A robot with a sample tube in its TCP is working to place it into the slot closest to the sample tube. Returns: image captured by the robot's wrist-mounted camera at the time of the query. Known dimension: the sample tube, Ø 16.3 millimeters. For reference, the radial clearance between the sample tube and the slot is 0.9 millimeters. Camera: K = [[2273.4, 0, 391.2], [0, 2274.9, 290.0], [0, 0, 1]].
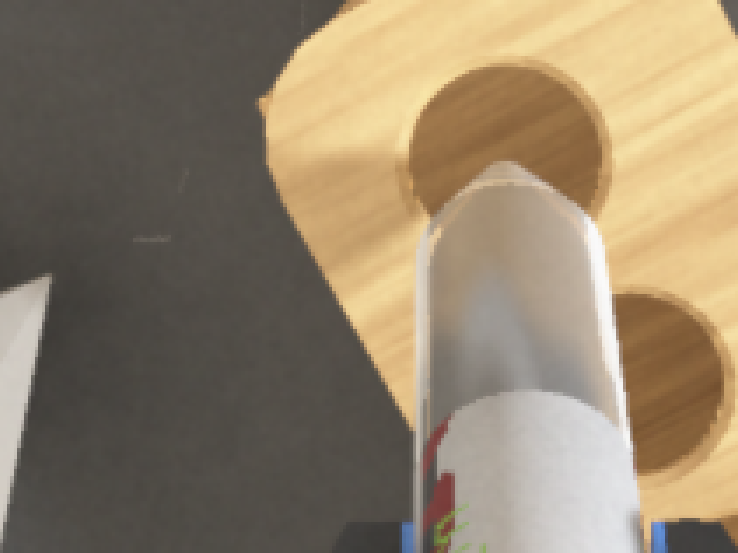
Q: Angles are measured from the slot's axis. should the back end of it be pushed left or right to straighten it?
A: left

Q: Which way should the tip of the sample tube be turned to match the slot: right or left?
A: Right

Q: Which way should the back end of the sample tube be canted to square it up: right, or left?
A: It should be canted left.

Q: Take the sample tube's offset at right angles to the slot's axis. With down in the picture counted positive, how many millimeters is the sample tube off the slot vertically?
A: 1.0 mm

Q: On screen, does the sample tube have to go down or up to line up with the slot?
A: Up

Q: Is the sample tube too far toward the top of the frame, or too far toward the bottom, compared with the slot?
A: Too far toward the bottom

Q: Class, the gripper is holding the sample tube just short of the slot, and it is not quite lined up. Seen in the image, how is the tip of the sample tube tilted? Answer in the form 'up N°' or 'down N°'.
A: up 20°
